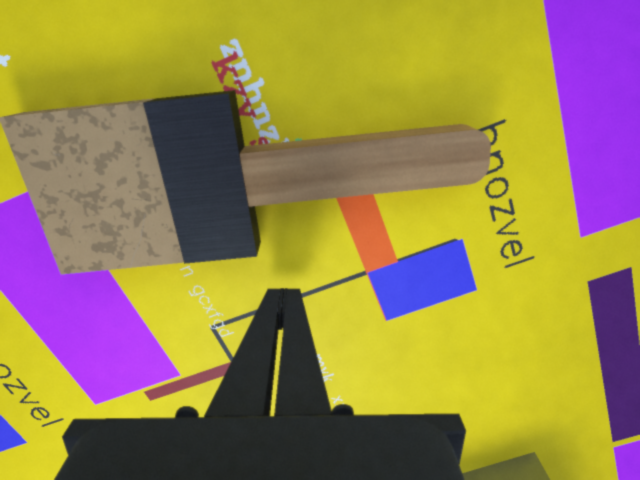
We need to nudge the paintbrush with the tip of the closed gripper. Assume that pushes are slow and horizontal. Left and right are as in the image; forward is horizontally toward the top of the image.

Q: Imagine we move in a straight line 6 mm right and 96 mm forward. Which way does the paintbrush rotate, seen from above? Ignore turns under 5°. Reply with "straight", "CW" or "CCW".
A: CCW

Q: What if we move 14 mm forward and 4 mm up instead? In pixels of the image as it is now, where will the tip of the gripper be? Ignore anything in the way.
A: [282, 267]
